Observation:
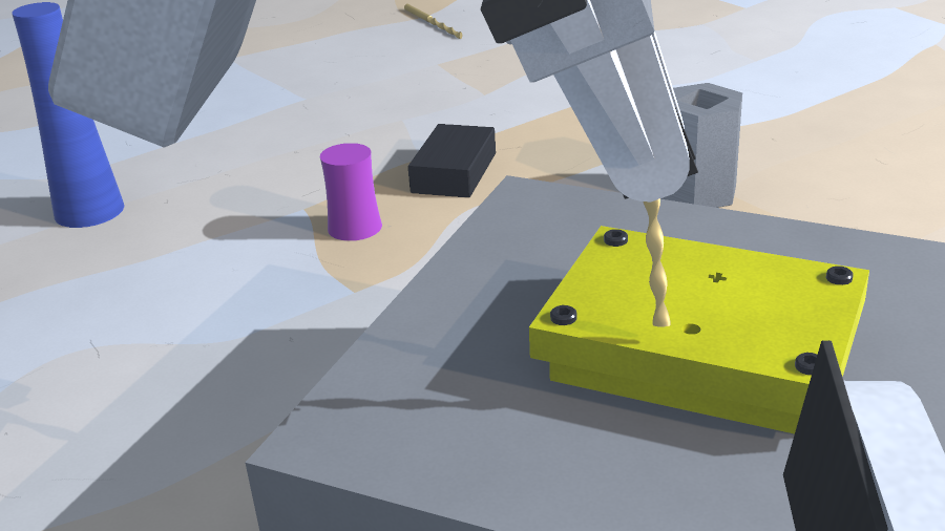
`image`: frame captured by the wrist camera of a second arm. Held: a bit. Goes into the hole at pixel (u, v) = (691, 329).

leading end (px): (661, 325)
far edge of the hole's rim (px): (691, 323)
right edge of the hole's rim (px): (700, 329)
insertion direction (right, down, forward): [0.04, 0.85, 0.53]
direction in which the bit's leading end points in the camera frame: [0.12, 0.93, 0.36]
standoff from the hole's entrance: 3.6 mm
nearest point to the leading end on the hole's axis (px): (692, 314)
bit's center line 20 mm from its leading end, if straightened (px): (664, 237)
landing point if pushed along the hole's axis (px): (661, 340)
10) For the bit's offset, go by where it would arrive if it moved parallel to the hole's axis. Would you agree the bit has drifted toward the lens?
Yes
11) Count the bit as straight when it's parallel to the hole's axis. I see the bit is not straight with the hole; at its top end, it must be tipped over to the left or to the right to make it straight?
It must be tipped to the right.
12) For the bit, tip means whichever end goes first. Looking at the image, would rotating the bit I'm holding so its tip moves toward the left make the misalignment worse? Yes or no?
No
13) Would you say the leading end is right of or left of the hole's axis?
left
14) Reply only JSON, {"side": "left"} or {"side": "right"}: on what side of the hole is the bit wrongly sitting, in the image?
{"side": "left"}
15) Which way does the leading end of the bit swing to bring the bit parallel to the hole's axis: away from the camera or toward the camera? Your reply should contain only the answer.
away
